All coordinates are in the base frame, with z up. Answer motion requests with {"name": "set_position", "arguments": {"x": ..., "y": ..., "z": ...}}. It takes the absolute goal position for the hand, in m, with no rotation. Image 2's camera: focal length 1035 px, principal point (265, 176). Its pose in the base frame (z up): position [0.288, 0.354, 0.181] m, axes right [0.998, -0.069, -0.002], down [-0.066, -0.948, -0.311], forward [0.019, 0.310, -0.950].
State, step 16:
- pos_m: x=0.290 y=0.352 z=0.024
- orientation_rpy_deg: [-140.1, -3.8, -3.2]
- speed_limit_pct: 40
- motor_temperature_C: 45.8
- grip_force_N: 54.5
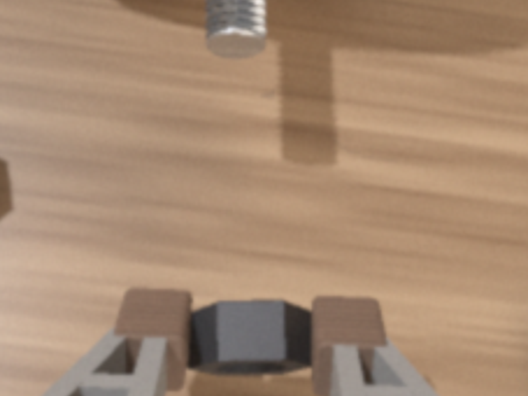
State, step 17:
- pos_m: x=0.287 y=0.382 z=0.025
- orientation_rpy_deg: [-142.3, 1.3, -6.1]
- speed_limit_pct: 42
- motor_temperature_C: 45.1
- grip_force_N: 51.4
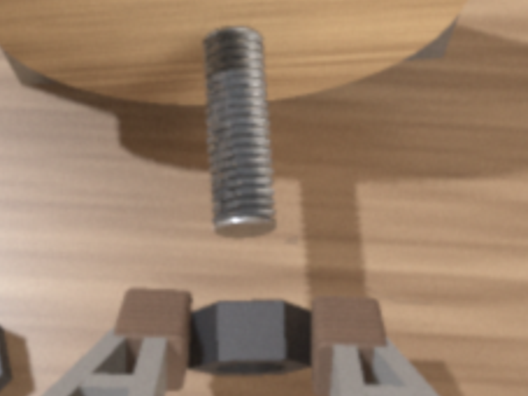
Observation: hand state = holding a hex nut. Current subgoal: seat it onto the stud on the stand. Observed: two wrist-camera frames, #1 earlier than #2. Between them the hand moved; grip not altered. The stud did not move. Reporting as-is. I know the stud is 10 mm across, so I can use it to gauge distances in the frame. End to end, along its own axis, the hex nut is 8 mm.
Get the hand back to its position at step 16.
{"name": "set_position", "arguments": {"x": 0.290, "y": 0.352, "z": 0.024}}

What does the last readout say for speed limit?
42%
